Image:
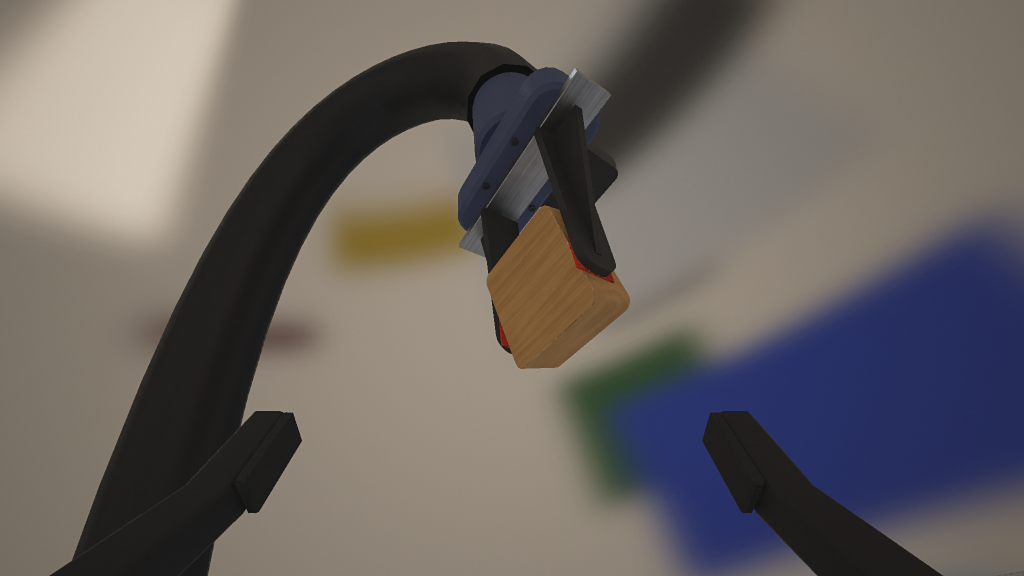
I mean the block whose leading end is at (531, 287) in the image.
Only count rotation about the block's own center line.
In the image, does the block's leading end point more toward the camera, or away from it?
Toward
